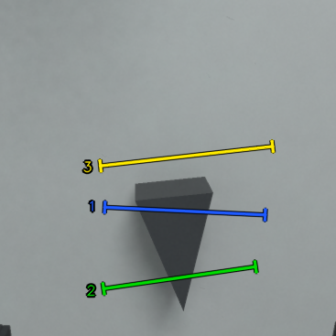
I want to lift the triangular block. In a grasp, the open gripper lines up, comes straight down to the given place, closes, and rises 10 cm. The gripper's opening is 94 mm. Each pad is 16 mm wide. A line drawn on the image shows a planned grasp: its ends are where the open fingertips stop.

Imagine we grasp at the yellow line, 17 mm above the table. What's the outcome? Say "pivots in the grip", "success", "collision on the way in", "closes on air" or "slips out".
closes on air
